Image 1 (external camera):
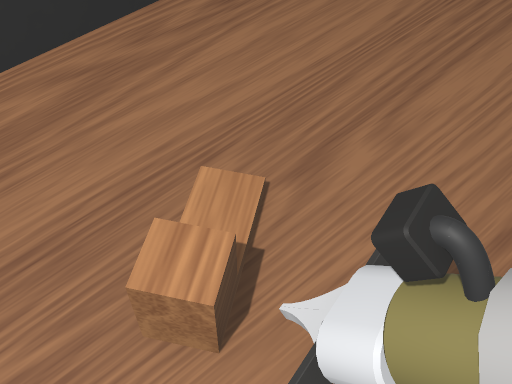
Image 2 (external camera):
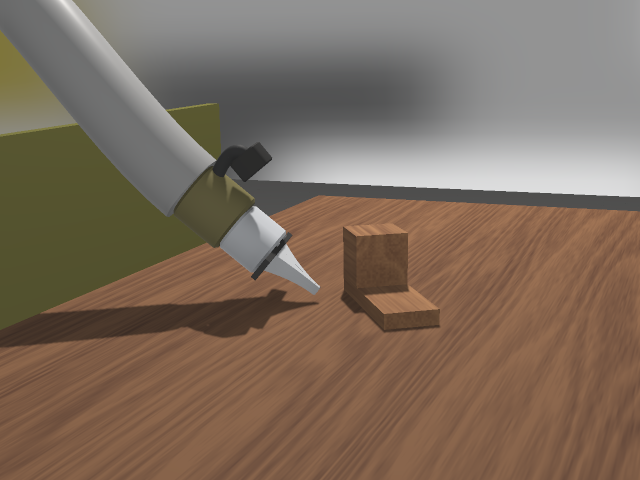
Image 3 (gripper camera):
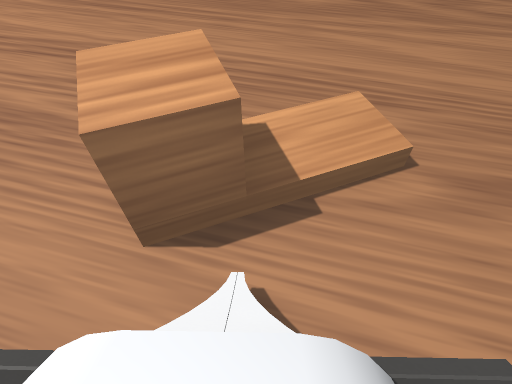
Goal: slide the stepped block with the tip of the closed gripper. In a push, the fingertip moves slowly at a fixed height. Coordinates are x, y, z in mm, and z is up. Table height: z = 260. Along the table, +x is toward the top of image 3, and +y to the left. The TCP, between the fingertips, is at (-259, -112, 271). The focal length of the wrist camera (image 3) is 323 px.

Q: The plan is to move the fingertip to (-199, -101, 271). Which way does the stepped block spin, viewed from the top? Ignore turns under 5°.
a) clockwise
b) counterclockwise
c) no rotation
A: c

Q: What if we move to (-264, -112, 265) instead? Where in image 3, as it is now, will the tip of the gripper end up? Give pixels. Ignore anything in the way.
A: (238, 300)

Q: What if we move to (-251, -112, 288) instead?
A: (235, 245)

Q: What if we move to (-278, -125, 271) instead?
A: (270, 334)

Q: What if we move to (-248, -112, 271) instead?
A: (238, 258)

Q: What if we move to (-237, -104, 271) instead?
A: (221, 235)
